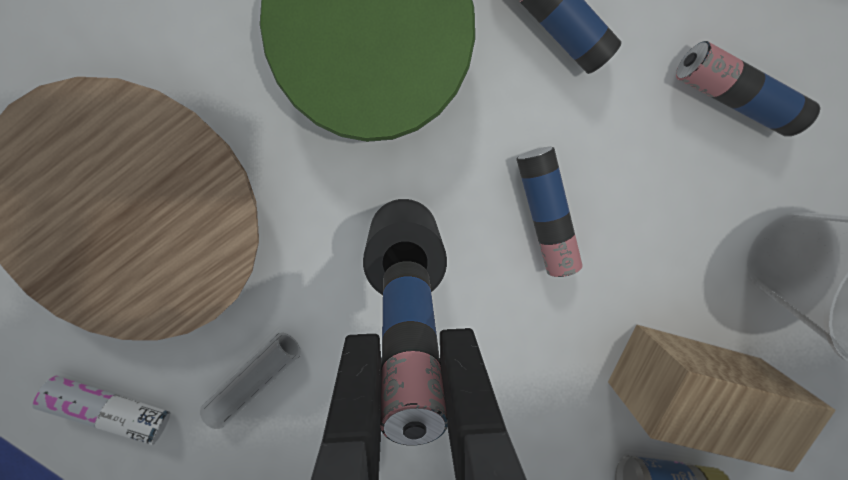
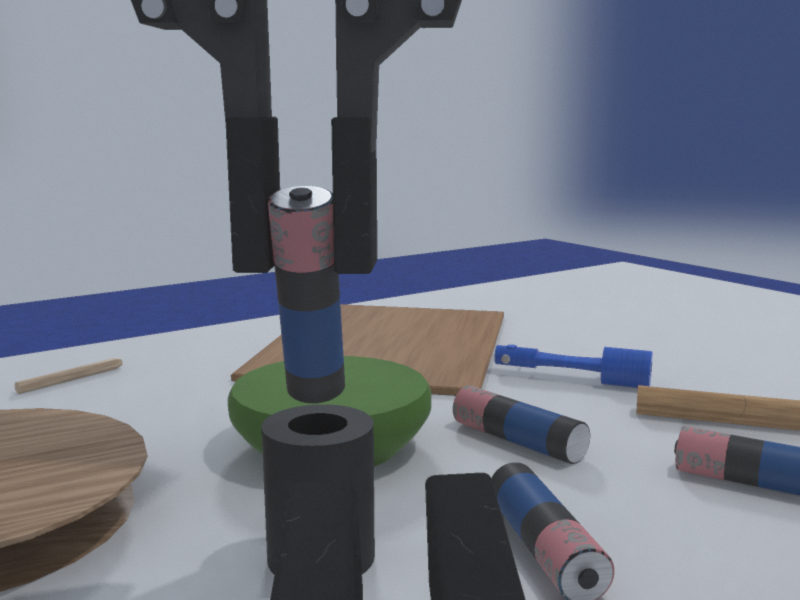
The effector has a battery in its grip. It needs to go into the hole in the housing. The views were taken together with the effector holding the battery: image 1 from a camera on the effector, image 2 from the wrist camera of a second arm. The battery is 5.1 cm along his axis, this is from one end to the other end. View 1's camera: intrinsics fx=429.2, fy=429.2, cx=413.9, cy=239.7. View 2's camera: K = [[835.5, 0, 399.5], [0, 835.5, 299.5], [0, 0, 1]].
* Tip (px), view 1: (406, 279)
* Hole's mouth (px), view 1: (405, 262)
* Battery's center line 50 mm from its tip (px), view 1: (414, 427)
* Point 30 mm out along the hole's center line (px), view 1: (406, 302)
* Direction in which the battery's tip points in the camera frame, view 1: [-0.05, -0.55, 0.83]
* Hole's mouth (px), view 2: (317, 423)
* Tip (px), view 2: (316, 387)
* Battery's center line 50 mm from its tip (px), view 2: (301, 196)
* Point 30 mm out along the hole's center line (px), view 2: (314, 306)
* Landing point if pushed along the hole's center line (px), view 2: (317, 426)
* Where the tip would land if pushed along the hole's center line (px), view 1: (405, 267)

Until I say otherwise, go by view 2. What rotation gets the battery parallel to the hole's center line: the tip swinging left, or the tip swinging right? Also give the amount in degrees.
Left, 2.5°

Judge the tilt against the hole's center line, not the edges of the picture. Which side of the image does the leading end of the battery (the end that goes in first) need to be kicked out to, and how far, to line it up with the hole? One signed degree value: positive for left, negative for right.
2.5°

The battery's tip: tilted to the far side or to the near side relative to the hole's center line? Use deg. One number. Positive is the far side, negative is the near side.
16.1

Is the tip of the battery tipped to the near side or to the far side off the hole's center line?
Far side

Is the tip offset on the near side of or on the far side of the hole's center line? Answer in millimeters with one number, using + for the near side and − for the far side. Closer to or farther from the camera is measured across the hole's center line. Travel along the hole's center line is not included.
2

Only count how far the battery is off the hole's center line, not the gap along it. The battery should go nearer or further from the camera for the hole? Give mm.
Further, 2 mm.
